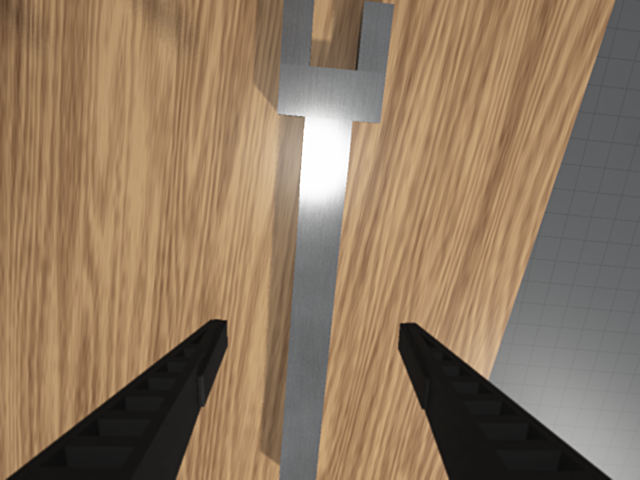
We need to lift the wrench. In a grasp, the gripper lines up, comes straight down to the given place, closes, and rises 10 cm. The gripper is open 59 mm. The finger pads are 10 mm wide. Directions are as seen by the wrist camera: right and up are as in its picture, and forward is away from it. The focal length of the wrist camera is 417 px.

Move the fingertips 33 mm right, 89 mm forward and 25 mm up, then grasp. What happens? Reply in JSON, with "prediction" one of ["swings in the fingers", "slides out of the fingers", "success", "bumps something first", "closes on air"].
{"prediction": "bumps something first"}

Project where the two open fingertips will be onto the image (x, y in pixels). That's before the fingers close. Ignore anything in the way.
(321, 252) and (426, 254)
